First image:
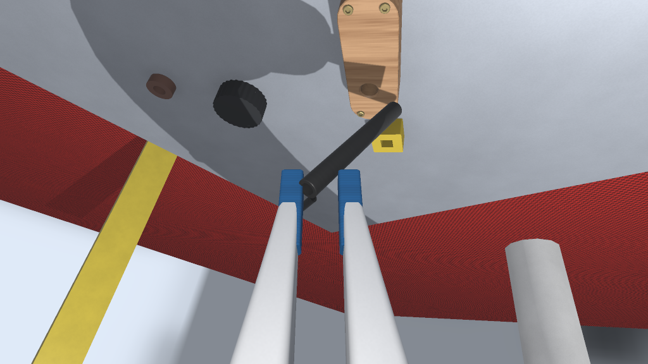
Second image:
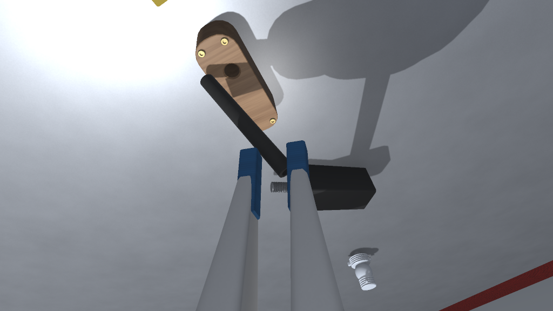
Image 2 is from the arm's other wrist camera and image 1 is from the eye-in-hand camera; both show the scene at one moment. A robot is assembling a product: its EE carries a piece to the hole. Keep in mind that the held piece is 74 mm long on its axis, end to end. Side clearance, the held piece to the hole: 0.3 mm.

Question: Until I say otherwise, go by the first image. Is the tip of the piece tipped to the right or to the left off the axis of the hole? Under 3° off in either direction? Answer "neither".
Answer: right
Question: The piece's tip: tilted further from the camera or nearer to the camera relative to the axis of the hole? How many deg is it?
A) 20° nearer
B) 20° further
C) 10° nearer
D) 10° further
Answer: B
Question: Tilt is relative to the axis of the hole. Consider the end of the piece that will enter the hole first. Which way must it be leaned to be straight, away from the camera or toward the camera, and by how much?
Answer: Toward the camera, 20°
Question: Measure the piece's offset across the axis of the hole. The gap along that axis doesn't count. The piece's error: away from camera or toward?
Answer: Away from the camera.
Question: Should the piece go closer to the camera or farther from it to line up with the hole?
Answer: Closer
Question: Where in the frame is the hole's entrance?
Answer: [369, 90]
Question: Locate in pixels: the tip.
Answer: [394, 109]
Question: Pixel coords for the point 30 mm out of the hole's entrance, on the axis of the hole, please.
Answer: [361, 137]
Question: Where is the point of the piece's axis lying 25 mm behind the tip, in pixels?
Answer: [370, 131]
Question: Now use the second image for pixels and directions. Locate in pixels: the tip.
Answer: [207, 80]
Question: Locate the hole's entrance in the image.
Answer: [231, 71]
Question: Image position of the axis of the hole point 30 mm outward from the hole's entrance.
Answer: [234, 100]
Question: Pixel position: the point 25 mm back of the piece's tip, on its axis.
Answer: [230, 107]
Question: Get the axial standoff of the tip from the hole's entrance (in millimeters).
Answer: 7
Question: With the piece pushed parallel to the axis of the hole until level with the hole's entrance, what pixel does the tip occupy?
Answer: [207, 73]
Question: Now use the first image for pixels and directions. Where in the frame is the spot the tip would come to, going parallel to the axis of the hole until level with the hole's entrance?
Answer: [395, 98]
